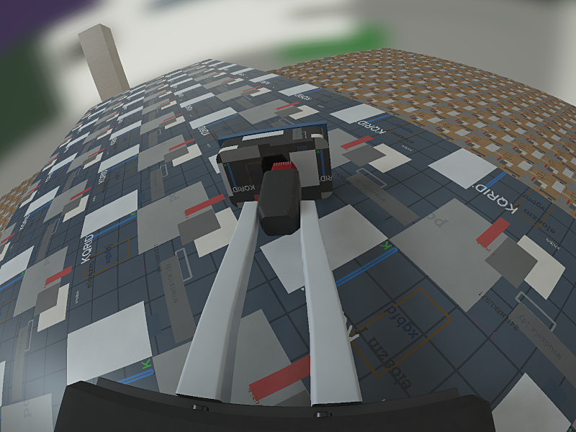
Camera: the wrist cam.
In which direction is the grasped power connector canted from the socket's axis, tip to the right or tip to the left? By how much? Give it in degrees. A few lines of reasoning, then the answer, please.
Tip at [284, 171]
50 mm back along its center line: [278, 222]
If it were straight, that would be at [280, 222]
The difference has a component of 2.5 px to the left
At about 1.91 px/mm, that's 2.5 / 1.91 = 1.3 mm
Its back end leans asin(1.3 / 50) = 1° that way, so its tip points to the right
So: 1 deg right

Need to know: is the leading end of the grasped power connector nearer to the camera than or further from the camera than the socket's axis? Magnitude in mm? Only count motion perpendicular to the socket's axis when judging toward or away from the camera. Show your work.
Tip at [284, 171], socket at [274, 165]
Gap along the axis ≈ 4.9 mm
Pushed straight in, it lands at [284, 167]
Its miss has a component of 0.9 px further from the camera
Scale that way ≈ 1.26 px/mm
Offset = 0.9 / 1.26 = 0.7 mm
So: 0.7 mm further
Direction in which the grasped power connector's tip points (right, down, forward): [0.04, -0.66, 0.75]
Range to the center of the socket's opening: 19.1 cm
